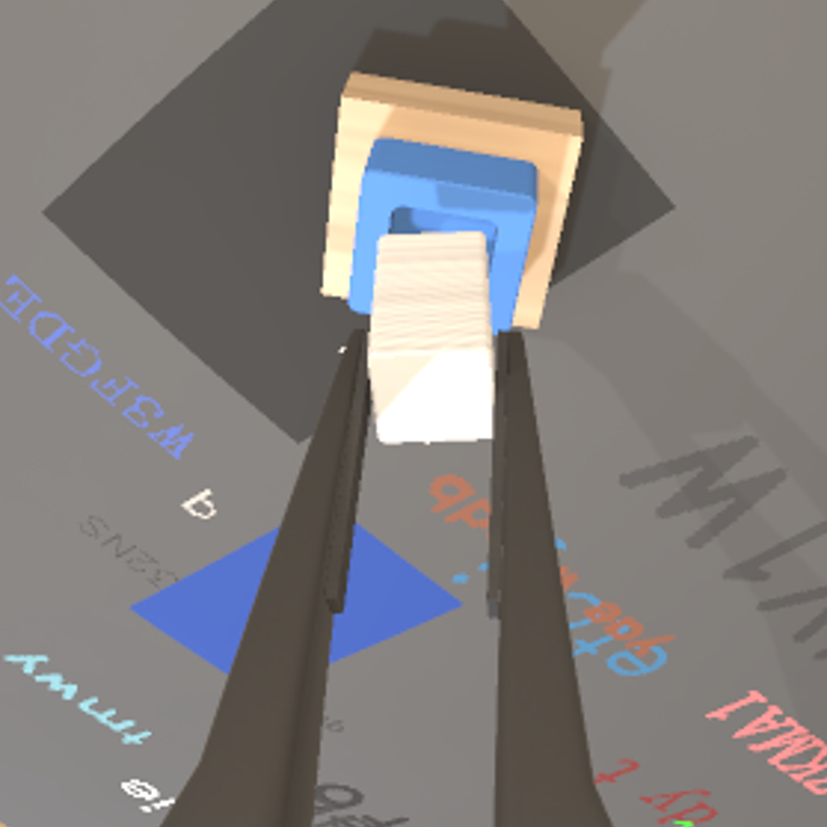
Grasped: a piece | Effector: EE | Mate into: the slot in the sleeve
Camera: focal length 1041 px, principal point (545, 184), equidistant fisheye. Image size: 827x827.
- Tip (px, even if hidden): (434, 275)
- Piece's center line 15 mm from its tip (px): (433, 339)
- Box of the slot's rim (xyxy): [380, 204, 499, 308]
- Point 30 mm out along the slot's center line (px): (420, 379)
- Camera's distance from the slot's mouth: 16.6 cm
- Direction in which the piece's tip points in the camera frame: [-0.08, -0.49, 0.87]
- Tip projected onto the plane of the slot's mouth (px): (442, 227)
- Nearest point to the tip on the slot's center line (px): (431, 306)

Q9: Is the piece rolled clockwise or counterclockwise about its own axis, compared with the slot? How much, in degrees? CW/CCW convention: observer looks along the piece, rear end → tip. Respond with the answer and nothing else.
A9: 11° counterclockwise

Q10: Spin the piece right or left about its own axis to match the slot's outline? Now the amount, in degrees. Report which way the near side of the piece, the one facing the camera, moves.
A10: 11° right

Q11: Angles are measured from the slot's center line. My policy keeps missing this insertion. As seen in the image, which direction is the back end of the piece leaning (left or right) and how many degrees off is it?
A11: Right, 5 degrees

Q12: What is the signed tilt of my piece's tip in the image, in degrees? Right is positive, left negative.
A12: -5°

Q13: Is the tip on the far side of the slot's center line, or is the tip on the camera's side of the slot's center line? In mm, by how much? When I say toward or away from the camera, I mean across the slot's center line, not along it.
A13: 5.7 mm to the camera's side

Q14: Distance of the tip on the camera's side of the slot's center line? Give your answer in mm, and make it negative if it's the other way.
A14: 5.7
